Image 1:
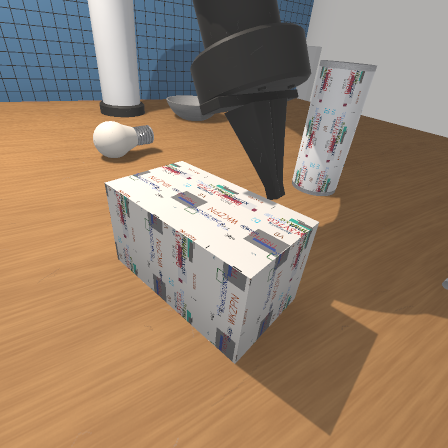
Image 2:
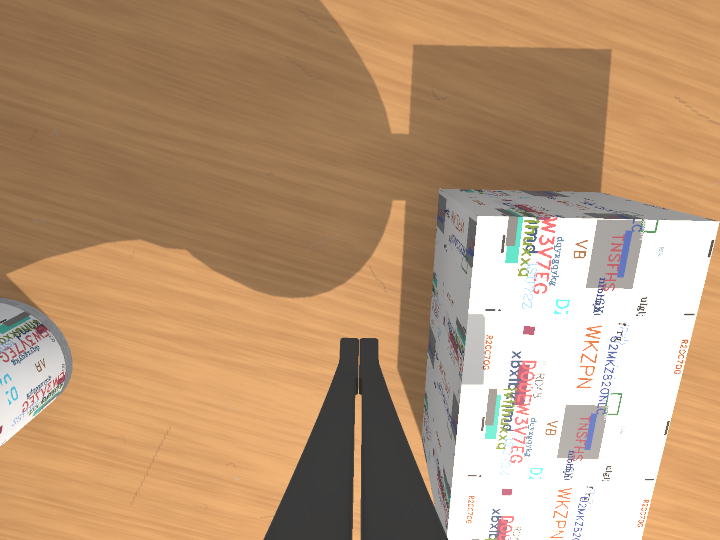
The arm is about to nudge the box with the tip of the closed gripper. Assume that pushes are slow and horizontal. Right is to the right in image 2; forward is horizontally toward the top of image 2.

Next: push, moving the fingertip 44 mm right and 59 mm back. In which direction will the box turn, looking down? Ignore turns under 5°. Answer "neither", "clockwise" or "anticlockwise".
anticlockwise

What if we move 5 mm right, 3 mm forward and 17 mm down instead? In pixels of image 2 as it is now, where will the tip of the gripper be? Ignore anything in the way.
[375, 317]

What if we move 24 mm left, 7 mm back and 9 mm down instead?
[288, 352]

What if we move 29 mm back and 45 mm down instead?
[359, 361]

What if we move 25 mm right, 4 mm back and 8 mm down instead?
[432, 346]

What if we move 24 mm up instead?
[358, 385]

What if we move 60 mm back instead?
[359, 501]
